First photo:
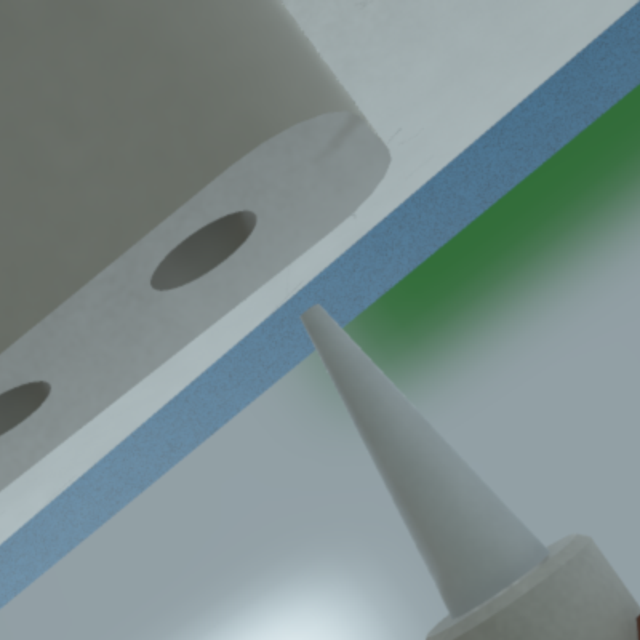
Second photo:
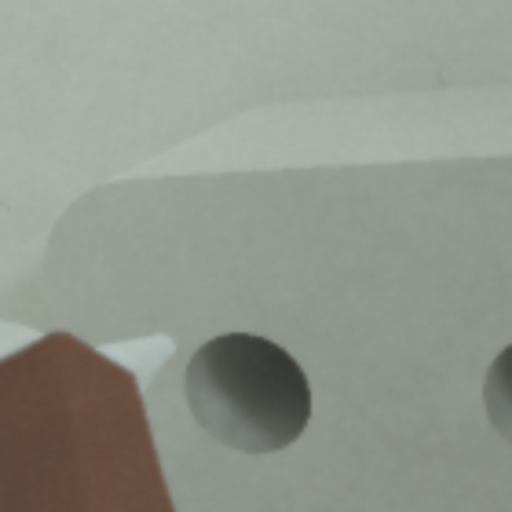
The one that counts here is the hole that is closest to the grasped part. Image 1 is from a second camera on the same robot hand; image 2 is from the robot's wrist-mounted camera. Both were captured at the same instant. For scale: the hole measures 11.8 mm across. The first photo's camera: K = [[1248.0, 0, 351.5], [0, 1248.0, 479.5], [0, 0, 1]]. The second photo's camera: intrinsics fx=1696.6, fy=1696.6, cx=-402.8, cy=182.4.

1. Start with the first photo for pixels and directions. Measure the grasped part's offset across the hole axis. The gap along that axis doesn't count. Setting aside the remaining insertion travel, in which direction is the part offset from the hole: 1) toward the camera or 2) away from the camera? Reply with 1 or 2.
2

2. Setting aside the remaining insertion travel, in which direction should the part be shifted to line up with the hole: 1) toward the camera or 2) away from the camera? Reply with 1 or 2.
1

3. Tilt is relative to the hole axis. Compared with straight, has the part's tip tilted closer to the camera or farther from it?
Closer to the camera.

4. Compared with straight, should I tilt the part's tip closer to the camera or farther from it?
Farther from the camera.

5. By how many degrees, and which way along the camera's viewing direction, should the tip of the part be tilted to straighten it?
3° away from the camera

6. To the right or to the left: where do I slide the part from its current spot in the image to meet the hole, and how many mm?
To the left, 4.9 mm

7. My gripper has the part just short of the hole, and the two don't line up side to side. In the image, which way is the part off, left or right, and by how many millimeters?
Right, 4.9 mm
